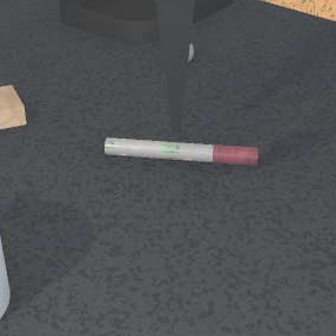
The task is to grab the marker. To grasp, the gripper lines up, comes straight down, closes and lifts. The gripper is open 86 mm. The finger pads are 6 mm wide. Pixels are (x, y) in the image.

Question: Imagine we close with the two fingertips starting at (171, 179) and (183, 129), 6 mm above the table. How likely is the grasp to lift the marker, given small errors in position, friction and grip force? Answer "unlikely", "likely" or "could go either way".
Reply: likely
